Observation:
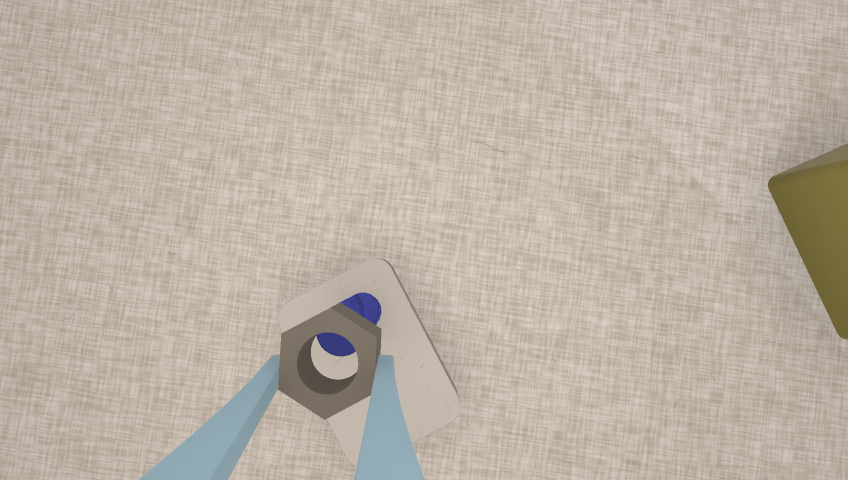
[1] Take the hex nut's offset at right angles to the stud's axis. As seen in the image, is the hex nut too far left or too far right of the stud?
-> Too far left
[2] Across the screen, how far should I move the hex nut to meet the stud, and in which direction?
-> 0.7 mm to the right
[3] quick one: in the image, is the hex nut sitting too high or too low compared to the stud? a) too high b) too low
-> b
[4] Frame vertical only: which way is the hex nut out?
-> Toward the bottom
